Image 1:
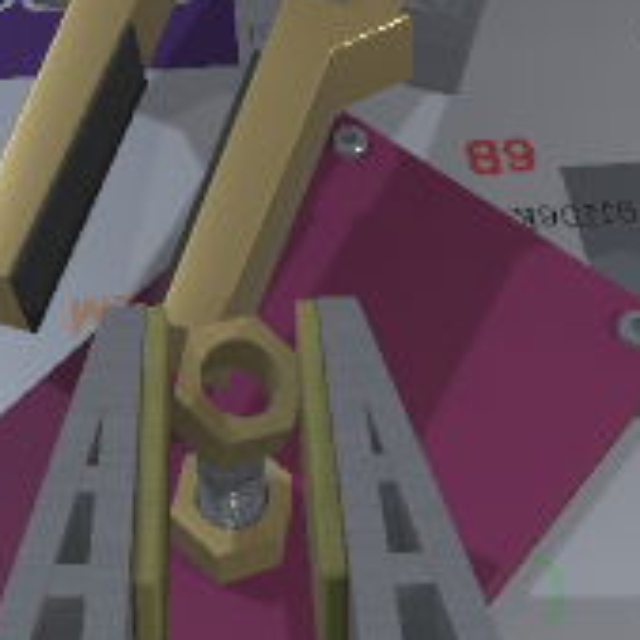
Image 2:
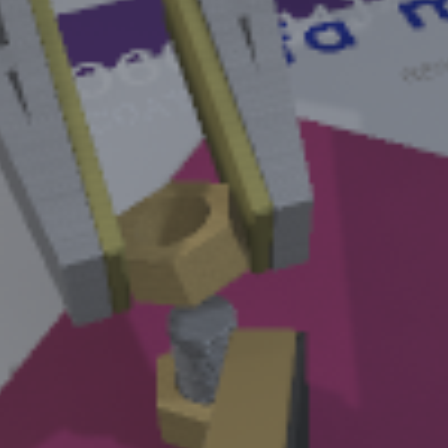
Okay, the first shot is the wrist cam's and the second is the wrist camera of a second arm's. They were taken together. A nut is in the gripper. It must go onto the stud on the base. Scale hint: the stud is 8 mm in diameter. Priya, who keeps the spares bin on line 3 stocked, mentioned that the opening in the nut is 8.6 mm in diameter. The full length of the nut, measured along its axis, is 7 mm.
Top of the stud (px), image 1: (230, 445)
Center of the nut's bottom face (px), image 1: (228, 405)
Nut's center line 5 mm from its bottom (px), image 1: (237, 385)
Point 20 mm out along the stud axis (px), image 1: (226, 338)
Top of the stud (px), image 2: (201, 315)
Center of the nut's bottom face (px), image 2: (193, 265)
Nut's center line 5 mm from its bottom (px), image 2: (177, 232)
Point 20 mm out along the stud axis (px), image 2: (180, 186)
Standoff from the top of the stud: 8.0 mm
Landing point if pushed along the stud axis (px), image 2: (200, 315)
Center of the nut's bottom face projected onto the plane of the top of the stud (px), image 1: (230, 445)
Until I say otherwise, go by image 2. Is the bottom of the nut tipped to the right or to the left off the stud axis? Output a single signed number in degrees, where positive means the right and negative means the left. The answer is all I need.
12
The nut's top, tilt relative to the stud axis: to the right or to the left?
Left
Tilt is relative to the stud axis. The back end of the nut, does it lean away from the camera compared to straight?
Yes
